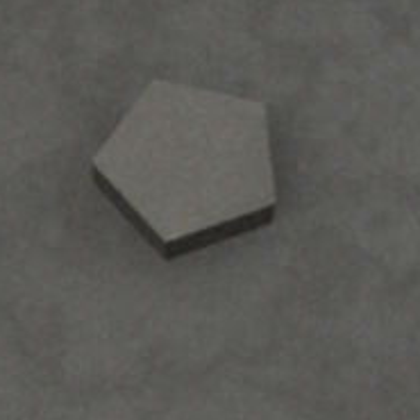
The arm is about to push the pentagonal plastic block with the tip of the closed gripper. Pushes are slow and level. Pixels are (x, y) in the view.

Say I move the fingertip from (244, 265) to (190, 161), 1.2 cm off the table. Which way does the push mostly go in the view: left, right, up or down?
up

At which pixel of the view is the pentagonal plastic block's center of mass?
(189, 166)

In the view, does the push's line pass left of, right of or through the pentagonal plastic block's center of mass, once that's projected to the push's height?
Through it

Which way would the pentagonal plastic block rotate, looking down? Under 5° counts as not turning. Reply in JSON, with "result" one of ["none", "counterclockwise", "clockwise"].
{"result": "none"}
